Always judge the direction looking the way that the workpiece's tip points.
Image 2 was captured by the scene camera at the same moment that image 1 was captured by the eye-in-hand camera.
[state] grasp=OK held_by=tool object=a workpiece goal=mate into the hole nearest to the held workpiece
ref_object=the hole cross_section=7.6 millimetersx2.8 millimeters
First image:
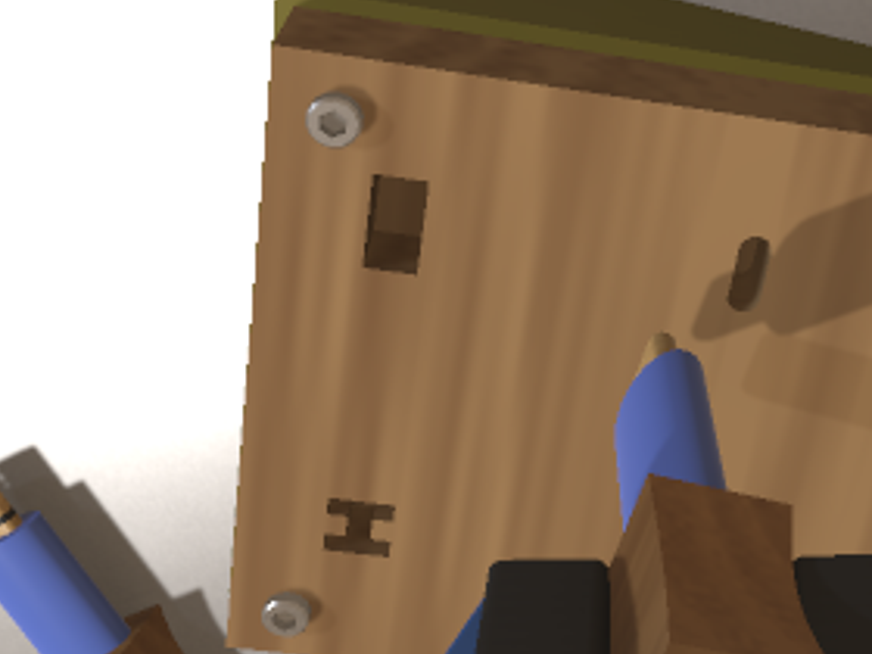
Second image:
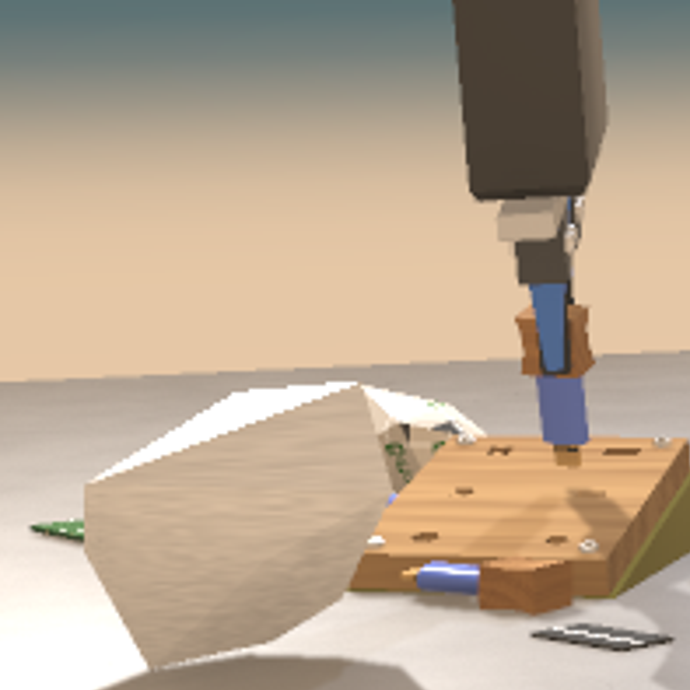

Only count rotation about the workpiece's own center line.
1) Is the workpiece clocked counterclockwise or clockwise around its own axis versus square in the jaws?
clockwise
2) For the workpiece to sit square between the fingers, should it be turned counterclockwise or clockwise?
counterclockwise
